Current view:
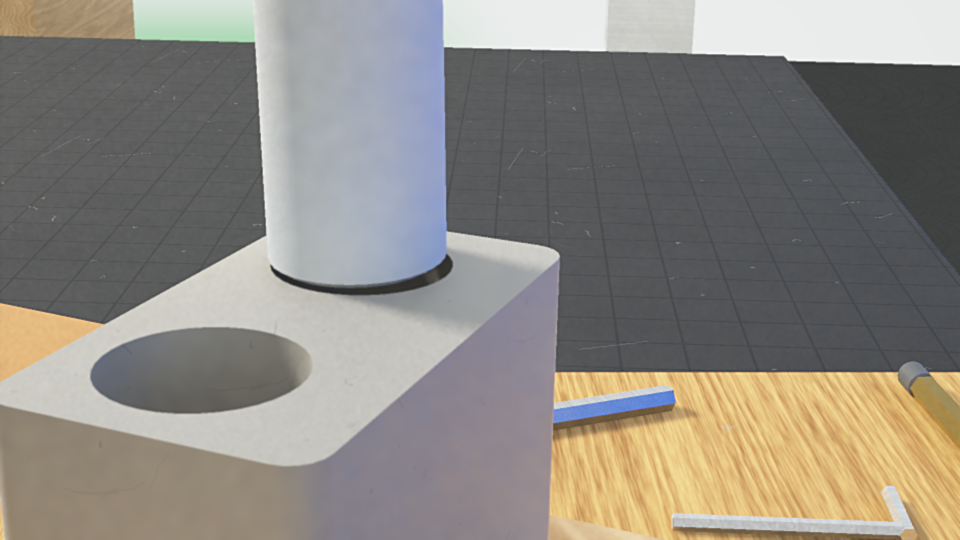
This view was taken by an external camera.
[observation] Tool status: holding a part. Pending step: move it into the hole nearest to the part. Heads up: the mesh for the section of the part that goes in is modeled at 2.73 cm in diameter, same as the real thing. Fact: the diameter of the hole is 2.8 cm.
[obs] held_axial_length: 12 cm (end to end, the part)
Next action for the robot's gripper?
Shift the part 0.6 mm right and 0.7 mm toward the camera. Then slide it straight in.
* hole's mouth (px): [362, 263]
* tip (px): [357, 258]
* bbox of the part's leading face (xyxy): [278, 232, 437, 287]
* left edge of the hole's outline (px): [270, 264]
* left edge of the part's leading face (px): [277, 261]
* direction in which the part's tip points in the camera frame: [0.00, 0.93, 0.36]
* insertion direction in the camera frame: [-0.02, 0.94, 0.33]
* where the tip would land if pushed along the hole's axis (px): [358, 261]
